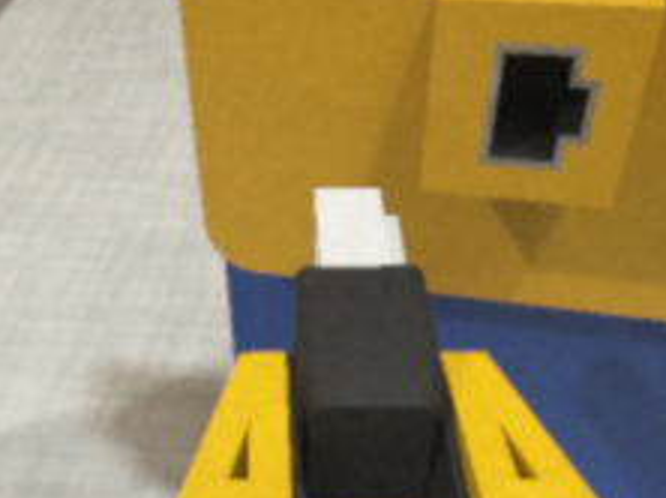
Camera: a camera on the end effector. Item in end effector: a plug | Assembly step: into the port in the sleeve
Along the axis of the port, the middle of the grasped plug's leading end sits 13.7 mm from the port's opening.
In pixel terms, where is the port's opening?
(529, 109)
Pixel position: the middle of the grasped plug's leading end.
(343, 234)
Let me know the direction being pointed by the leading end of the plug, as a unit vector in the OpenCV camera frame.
[0.00, -0.73, 0.69]
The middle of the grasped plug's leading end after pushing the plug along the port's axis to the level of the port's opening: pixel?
(365, 169)
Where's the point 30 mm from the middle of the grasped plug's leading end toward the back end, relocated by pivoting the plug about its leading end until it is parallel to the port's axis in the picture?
(277, 432)
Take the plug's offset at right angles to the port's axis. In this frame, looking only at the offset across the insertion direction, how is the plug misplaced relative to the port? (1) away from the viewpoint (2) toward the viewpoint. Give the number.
1
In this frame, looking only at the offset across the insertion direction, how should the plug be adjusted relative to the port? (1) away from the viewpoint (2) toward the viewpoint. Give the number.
2
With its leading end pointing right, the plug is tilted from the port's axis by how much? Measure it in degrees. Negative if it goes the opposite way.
-15
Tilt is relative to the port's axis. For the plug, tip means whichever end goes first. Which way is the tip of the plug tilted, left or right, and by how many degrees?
Left, 15 degrees
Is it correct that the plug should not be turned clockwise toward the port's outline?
Yes
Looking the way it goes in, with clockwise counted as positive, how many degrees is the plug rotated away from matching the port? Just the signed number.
+3
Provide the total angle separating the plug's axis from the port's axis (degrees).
15°
